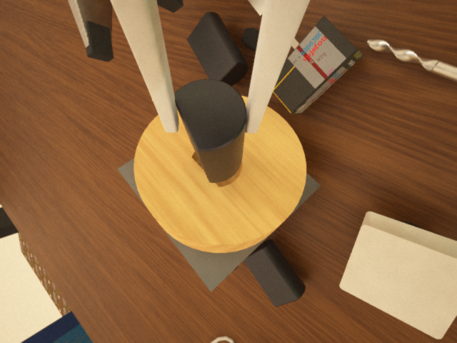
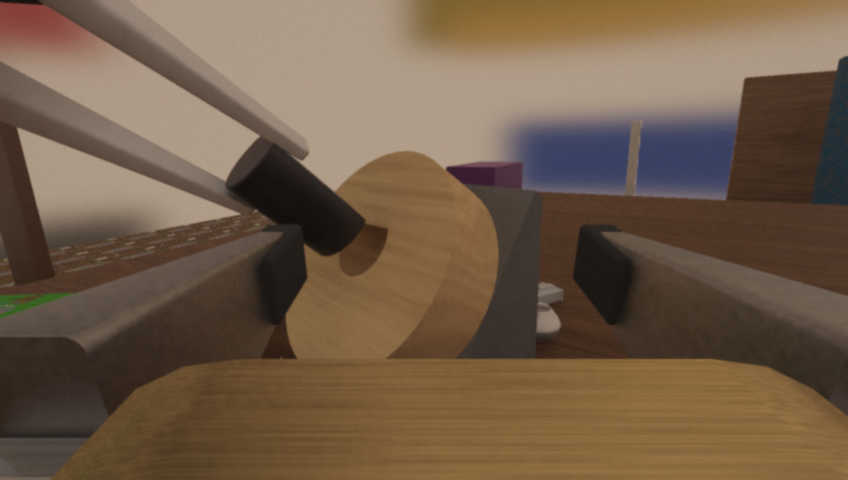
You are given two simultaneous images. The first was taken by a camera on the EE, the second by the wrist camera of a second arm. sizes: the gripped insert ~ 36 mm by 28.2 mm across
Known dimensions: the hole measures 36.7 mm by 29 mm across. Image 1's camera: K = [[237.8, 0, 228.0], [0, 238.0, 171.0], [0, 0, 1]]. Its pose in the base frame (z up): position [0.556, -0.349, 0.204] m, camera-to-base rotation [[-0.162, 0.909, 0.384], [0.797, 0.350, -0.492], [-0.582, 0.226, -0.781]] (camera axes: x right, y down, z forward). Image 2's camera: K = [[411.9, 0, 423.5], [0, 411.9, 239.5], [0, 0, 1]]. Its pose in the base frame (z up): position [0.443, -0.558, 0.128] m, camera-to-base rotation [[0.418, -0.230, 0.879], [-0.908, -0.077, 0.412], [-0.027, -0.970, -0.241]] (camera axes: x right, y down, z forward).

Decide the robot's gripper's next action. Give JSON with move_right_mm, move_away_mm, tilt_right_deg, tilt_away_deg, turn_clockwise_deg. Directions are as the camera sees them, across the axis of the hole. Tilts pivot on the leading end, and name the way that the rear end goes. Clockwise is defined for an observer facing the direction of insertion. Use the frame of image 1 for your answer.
{"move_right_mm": 1.5, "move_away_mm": 2.5, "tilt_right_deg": 5, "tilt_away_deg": 9, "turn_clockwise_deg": -16}
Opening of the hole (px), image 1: (216, 163)
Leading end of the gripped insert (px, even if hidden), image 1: (214, 156)
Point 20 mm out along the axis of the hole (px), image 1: (217, 148)
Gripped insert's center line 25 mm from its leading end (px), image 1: (211, 140)
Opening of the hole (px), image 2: (362, 243)
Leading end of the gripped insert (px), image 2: (343, 226)
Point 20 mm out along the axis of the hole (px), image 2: (332, 227)
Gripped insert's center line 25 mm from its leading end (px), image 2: (304, 196)
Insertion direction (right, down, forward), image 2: [0.64, 0.39, 0.66]
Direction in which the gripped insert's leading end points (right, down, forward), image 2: [0.60, 0.55, 0.58]
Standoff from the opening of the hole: 13.8 mm
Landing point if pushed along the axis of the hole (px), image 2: (363, 237)
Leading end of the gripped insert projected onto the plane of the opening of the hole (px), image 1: (214, 166)

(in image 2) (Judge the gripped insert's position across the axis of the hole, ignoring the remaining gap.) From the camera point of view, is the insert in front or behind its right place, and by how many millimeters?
Behind, 1.1 mm
